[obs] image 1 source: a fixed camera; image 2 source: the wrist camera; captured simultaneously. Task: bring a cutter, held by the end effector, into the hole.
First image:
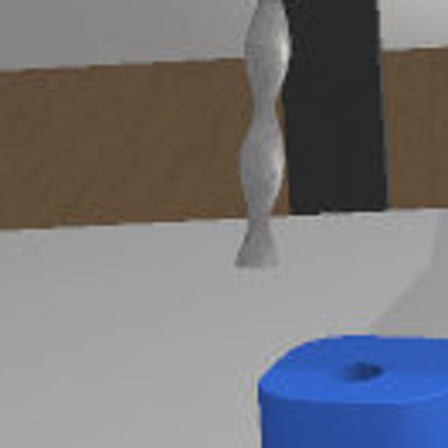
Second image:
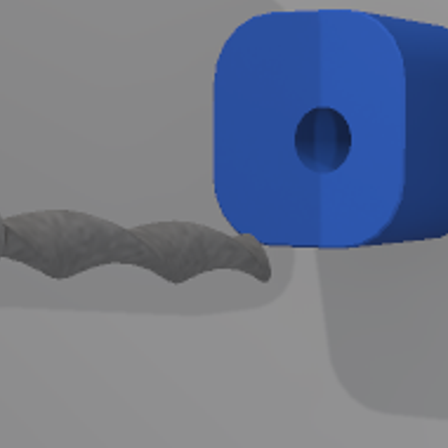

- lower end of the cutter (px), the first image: (256, 265)
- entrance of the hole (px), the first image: (354, 372)
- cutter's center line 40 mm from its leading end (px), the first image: (268, 17)
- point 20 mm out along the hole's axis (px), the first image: (346, 250)
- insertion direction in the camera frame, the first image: [0.06, 0.99, 0.13]
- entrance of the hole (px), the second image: (322, 140)
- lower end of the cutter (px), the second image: (255, 257)
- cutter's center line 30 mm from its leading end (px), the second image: (82, 246)
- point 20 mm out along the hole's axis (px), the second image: (236, 138)
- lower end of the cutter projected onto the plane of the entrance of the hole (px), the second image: (330, 249)
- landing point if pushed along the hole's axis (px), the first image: (263, 371)
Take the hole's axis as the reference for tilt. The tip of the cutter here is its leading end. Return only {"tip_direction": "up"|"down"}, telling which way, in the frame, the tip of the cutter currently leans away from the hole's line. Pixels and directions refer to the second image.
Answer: {"tip_direction": "down"}
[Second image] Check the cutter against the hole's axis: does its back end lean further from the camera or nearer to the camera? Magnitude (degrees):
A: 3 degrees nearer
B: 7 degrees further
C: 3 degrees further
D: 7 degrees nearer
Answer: C
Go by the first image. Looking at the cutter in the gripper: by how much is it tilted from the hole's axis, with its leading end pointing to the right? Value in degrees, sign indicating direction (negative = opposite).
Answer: -7
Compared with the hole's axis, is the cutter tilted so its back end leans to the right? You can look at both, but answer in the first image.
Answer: yes
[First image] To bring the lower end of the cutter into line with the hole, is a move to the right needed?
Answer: yes
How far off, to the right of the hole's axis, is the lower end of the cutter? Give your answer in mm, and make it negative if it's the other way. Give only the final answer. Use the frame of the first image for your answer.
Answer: -14.4
